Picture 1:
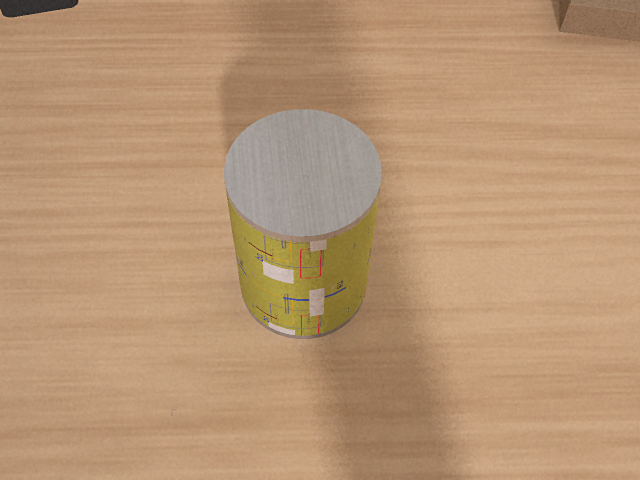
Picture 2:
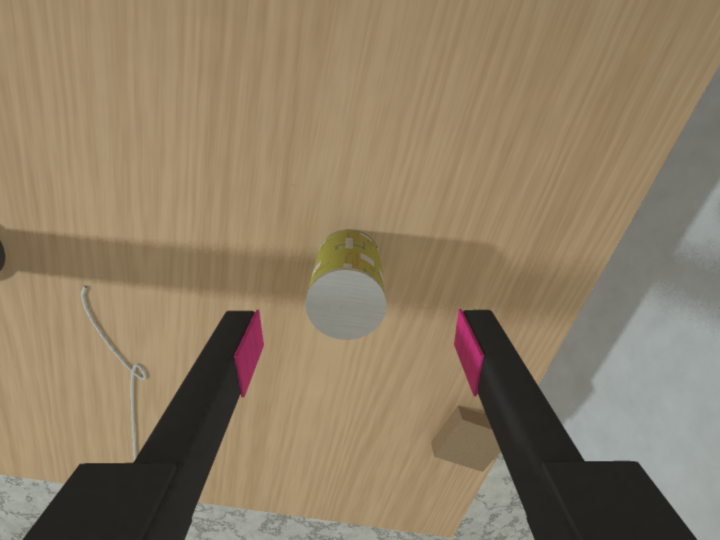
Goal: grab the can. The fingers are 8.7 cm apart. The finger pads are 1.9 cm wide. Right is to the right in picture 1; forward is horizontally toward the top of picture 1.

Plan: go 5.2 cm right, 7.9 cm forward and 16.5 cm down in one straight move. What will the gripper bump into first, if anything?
The can
